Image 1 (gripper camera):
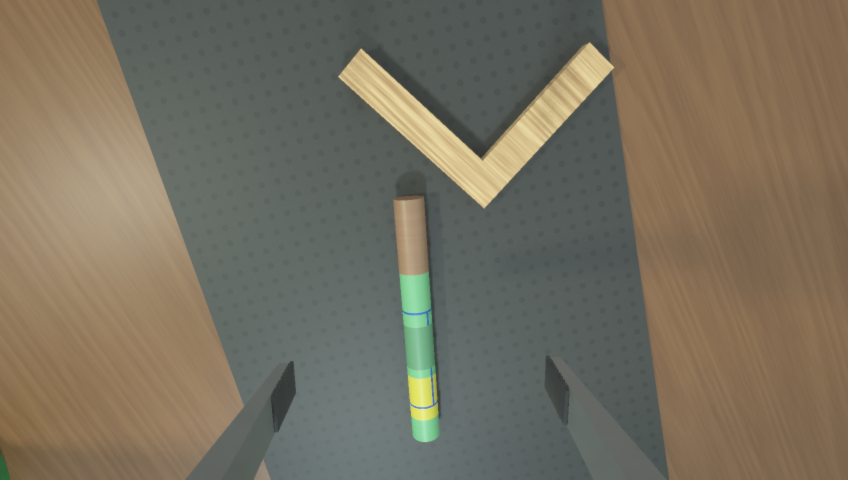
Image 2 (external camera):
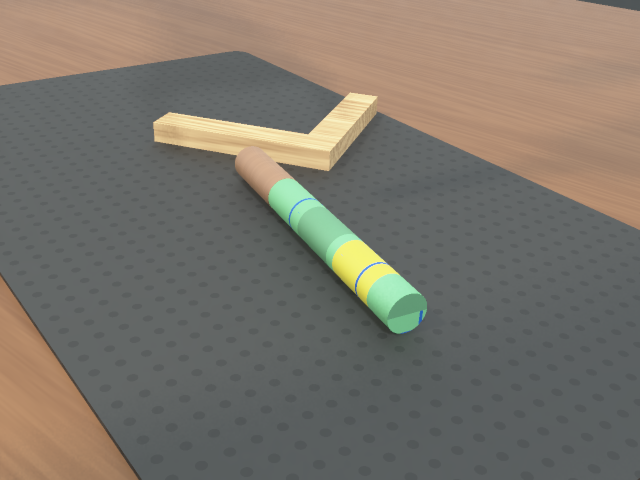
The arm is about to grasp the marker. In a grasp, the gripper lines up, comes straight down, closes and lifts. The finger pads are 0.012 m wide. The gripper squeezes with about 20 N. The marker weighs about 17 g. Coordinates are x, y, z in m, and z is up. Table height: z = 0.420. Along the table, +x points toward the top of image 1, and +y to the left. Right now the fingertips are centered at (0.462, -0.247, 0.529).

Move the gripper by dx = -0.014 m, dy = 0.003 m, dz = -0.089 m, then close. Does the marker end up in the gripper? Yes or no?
No
